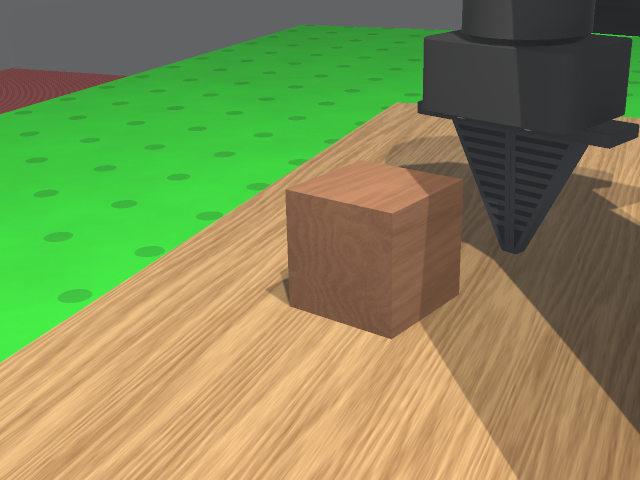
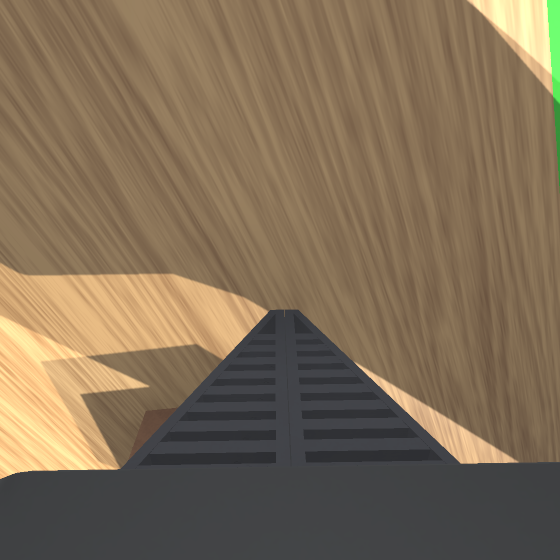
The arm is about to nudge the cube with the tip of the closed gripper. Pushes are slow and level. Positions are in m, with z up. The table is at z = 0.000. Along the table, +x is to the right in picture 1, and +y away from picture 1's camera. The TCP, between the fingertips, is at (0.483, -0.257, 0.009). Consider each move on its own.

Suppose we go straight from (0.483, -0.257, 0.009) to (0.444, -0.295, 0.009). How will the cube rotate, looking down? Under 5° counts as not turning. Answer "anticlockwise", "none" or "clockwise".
clockwise

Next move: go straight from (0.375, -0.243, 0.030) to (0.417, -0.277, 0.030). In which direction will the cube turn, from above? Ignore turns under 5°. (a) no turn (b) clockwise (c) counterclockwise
b

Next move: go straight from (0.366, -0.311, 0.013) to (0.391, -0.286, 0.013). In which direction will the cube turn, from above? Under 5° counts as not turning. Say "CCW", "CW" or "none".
CW

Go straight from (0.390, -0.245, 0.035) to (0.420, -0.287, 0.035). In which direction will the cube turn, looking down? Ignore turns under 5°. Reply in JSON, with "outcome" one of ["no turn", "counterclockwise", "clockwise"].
{"outcome": "clockwise"}

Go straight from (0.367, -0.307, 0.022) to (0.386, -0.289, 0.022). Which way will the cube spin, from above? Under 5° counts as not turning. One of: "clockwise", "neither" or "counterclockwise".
clockwise

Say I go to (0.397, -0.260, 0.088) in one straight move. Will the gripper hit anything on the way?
No
